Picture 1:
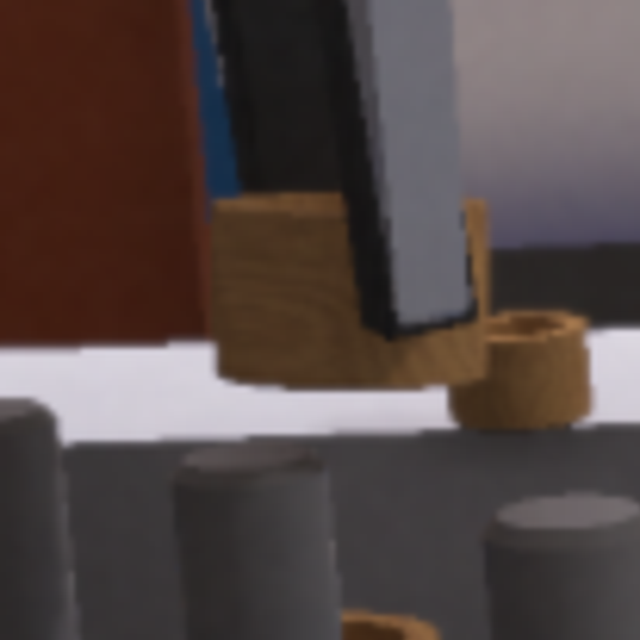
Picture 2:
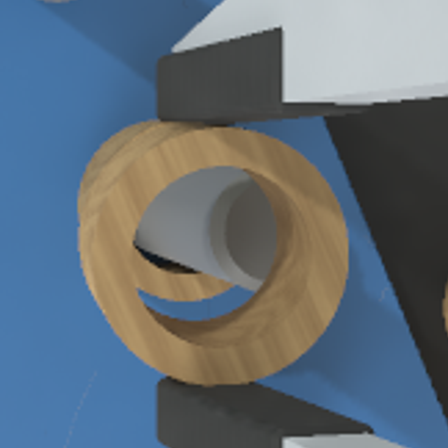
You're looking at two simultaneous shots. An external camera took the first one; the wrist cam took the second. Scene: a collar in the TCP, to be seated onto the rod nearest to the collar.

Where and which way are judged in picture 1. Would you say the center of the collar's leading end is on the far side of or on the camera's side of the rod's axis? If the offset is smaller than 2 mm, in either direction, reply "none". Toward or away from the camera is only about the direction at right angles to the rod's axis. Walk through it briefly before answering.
Picture 1: leading end at x=350, y=374, rod at x=247, y=455
Picture 2: leading end at x=196, y=238, rod at x=274, y=230
Let g be the gap along the axis, d the offset away from picture 1's camera, and s the offset to the right in picture 1
s ≈ 10.4 mm
In picture 1 it looks 6.9 mm out along the axis: 0.98 g + 0.21 d = 6.9
In picture 2 it looks 2.8 mm across the axis (down is positive): 1.0 d - 0.07 s = 2.8
Solving: g = 6.3 mm, d = 3.5 mm
So: far side
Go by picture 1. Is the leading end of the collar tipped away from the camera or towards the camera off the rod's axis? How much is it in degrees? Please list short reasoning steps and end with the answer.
If it were straight, the collar would be seen about 79° from end-on
It's seen about 83° from end-on
Its tail end leans 83 - 79 = 4° away from the camera, so its leading end points towards the camera
So: towards, 4°
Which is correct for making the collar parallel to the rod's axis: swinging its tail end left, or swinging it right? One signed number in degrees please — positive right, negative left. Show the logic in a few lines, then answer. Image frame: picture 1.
Leading end at x=350, y=374
10 mm back along its center line: x=349, y=270
If it were straight, that would be at x=341, y=271
The difference has a component of 7.8 px right
At about 10.53 px/mm, that's 7.8 / 10.53 = 0.7 mm
Its tail end leans asin(0.7 / 10) = 4° that way, so its leading end points left
So: -4
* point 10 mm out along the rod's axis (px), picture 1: x=237, y=351
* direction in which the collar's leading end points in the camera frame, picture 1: [0.01, 1.00, 0.00]
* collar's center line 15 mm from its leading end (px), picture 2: x=219, y=255
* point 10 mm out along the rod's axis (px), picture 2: x=301, y=237
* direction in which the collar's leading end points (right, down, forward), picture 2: [-0.14, -0.07, 0.99]
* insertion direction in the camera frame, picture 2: [-0.23, -0.03, 0.97]
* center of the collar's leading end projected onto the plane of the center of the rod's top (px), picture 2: x=182, y=234
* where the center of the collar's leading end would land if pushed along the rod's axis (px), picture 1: x=356, y=439
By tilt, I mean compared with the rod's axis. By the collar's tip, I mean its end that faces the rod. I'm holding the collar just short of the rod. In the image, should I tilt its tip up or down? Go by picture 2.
Down
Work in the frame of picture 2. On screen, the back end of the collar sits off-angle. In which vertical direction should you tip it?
Up
